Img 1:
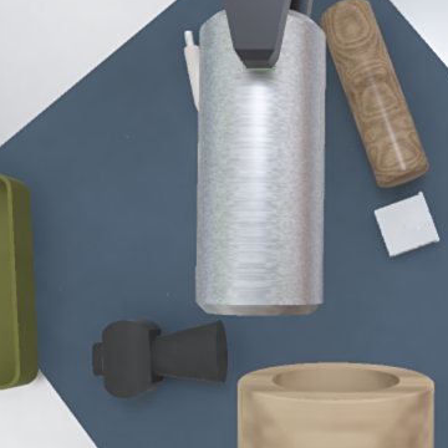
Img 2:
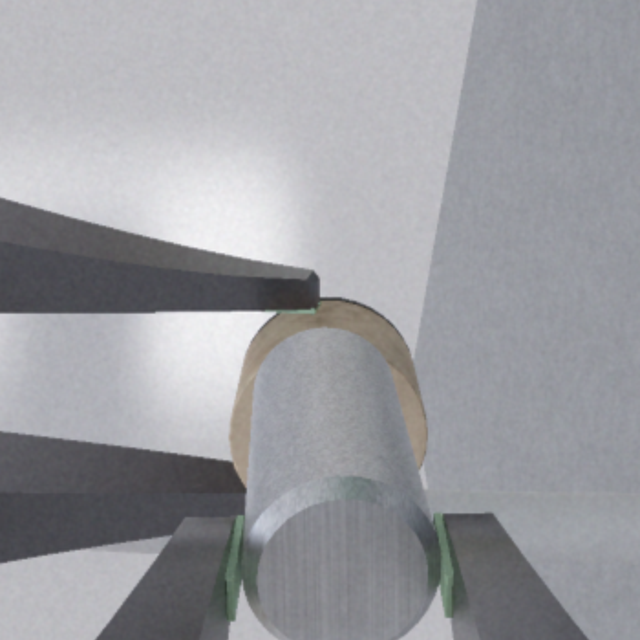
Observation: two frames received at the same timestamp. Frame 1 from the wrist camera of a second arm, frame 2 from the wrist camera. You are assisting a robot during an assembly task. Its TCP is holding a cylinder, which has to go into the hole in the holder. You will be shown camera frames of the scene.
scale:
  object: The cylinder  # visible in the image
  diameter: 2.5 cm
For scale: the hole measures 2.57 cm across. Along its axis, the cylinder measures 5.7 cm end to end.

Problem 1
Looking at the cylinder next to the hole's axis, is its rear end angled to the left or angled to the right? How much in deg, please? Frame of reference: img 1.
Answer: 0°

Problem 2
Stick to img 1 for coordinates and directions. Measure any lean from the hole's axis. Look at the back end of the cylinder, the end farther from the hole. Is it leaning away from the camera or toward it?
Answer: Away

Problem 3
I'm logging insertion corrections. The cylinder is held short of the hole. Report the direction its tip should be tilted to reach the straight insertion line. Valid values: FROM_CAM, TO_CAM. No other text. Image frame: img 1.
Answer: FROM_CAM
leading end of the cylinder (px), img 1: (259, 312)
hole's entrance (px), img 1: (335, 378)
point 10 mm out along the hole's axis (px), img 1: (336, 328)
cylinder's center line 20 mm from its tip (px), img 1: (261, 211)
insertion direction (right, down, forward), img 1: [-0.01, 1.00, 0.02]
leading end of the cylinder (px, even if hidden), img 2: (323, 390)
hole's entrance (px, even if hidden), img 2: (328, 437)
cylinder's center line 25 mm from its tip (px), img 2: (330, 455)
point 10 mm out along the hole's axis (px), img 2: (328, 461)
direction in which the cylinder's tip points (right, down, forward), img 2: [-0.06, -0.20, 0.98]
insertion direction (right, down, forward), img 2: [-0.02, -0.20, 0.98]
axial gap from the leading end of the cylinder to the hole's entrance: 13 mm
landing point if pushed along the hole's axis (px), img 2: (323, 363)
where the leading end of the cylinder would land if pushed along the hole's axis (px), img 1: (259, 378)
